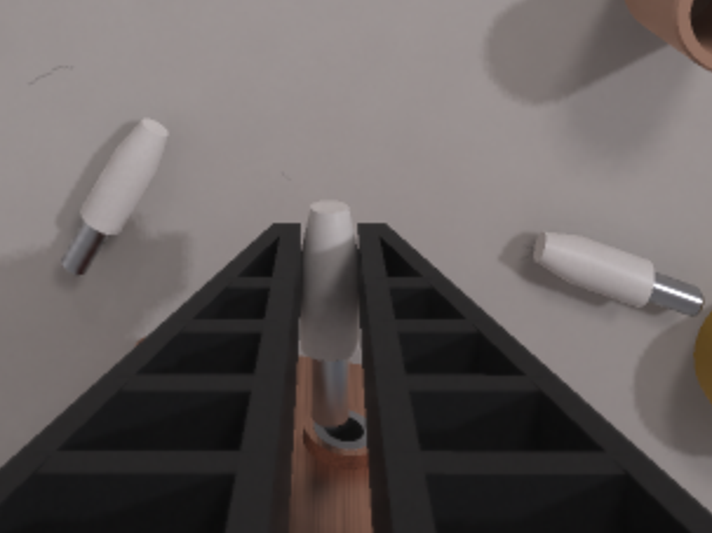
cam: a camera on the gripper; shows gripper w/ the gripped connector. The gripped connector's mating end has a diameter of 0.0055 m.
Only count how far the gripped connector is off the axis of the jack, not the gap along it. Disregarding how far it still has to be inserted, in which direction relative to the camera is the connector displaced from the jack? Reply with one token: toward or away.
toward

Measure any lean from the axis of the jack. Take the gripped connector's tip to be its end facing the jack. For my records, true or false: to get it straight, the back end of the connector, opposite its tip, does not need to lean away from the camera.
True

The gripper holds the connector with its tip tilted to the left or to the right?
The tip is tilted to the right.

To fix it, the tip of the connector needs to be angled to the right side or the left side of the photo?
It needs to be angled to the left side.

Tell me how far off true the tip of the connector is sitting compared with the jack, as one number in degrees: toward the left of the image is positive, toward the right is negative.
-9°

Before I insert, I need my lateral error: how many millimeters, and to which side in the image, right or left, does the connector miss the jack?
2.2 mm, left
